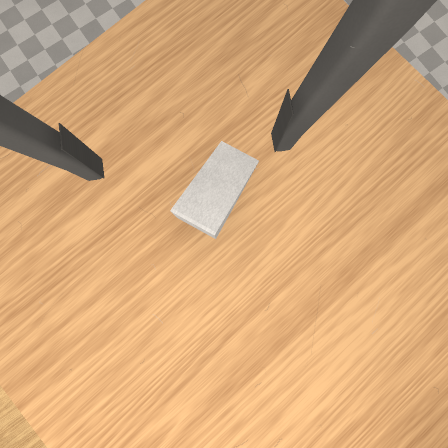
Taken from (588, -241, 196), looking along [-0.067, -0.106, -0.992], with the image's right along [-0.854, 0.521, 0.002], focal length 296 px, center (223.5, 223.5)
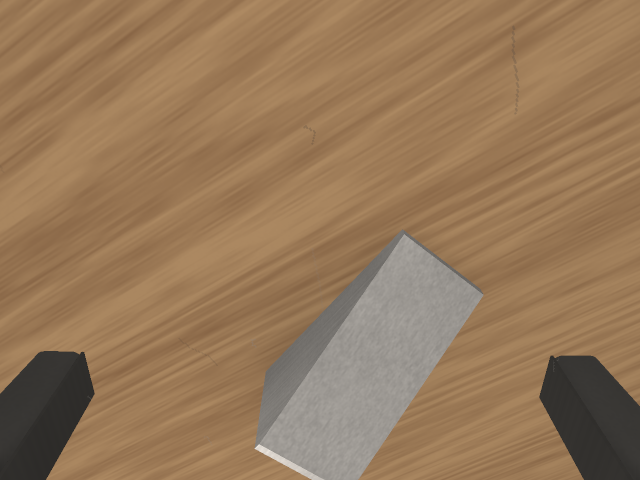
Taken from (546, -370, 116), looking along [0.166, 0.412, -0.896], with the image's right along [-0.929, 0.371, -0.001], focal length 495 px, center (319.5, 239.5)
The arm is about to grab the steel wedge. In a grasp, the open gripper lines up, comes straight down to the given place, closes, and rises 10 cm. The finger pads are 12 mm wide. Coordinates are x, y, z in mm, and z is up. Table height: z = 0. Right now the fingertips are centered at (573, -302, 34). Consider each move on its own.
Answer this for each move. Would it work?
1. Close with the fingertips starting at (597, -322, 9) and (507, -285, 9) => No
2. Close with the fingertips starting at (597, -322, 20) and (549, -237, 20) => Yes
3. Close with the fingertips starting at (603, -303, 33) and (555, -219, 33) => No
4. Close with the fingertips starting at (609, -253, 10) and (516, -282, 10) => No
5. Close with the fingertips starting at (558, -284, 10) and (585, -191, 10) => No
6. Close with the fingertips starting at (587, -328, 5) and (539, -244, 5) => Yes
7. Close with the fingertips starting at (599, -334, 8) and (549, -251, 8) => Yes
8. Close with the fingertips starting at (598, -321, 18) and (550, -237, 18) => Yes
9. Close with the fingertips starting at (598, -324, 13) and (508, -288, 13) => No
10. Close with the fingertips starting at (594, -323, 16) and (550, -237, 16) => Yes
